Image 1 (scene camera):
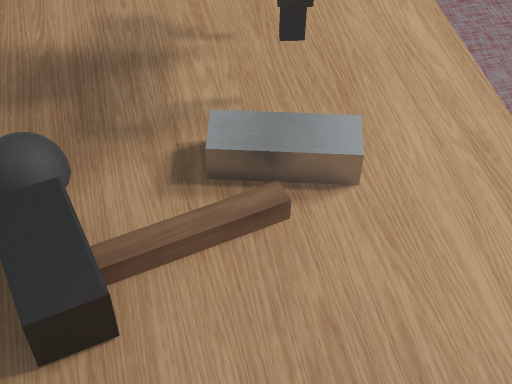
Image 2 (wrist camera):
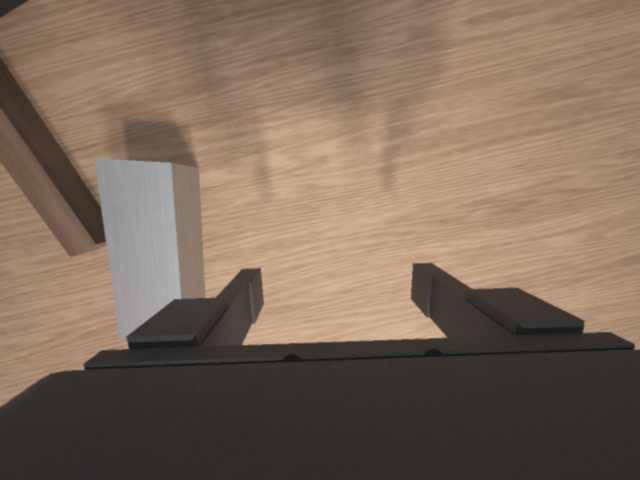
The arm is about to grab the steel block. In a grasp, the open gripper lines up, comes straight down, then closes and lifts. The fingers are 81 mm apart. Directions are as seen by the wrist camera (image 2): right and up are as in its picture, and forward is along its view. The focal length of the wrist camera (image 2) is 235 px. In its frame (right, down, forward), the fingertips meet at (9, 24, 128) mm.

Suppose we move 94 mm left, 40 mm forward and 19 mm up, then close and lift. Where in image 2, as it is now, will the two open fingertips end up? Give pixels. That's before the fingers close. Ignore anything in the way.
(144, 248) and (258, 244)

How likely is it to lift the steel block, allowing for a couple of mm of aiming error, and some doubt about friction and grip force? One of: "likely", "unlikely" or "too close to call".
unlikely

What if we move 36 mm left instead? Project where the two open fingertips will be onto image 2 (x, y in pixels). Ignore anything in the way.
(196, 286) and (345, 281)

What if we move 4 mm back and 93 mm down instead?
(261, 463) and (413, 457)

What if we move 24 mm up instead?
(262, 241) and (411, 236)

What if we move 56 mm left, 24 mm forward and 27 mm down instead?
(185, 321) and (310, 316)

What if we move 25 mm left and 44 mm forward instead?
(242, 274) and (353, 270)

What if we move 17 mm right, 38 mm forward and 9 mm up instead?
(299, 262) and (414, 258)

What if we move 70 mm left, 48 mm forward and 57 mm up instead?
(183, 197) and (292, 194)

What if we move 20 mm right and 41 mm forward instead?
(303, 274) and (416, 271)
